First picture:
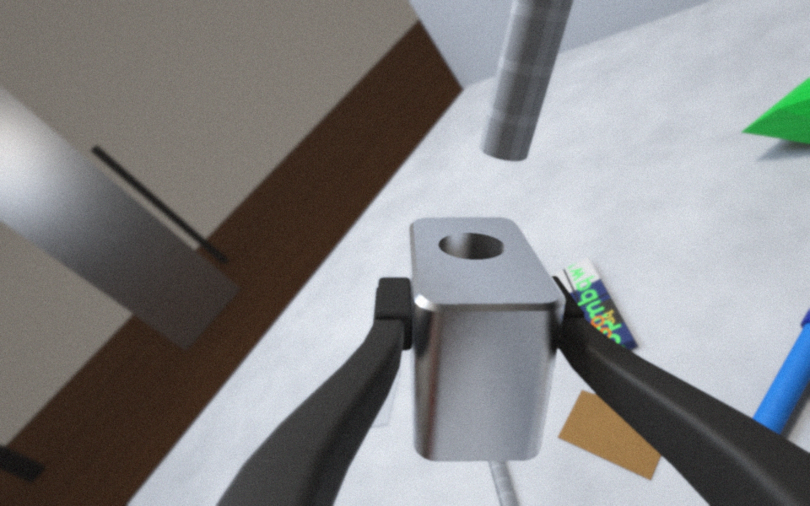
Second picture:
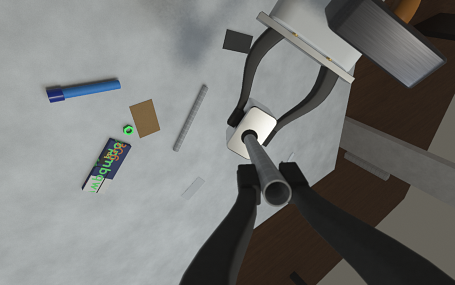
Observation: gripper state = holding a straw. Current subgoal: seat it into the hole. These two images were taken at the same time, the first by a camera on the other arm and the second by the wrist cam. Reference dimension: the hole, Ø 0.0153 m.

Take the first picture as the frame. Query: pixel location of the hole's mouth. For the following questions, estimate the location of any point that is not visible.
(471, 245)
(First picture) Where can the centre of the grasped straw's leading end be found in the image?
(503, 151)
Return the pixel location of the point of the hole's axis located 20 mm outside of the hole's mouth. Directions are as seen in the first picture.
(477, 158)
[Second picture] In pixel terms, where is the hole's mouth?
(249, 137)
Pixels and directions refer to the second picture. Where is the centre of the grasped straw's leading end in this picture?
(250, 140)
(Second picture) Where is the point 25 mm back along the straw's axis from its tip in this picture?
(252, 145)
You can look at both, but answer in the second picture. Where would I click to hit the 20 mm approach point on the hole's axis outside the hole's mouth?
(251, 145)
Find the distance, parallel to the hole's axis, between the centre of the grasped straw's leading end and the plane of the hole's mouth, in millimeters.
22 mm
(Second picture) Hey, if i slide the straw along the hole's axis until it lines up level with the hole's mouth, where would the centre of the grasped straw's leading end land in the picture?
(247, 131)
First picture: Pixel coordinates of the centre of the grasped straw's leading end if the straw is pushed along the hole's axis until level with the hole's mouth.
(494, 251)
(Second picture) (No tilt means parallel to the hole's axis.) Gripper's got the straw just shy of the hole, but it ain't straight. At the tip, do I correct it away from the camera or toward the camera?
Toward
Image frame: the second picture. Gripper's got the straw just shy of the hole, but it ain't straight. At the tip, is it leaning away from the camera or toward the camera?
Away
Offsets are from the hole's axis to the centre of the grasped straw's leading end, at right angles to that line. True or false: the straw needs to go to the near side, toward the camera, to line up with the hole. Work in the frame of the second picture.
False
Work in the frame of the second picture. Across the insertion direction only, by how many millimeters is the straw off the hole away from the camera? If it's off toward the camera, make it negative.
-6 mm
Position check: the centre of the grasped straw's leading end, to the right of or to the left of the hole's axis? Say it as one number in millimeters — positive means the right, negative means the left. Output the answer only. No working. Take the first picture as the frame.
5
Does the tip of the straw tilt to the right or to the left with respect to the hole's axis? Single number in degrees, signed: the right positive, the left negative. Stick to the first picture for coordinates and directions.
-9
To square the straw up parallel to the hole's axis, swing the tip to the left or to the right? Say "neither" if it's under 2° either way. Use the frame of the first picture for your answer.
right
